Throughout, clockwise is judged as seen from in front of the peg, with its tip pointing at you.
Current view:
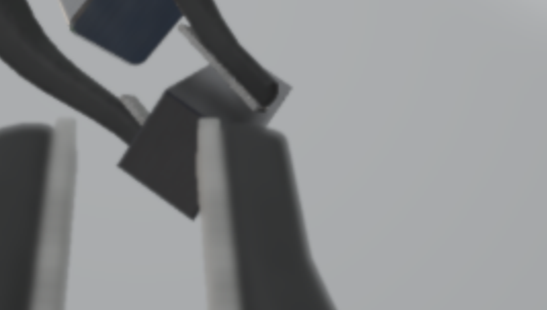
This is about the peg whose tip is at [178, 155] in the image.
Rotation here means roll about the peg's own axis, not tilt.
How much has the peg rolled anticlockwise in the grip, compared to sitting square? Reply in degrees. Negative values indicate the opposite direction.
7
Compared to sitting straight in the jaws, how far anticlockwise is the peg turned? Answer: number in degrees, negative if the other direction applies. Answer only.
7
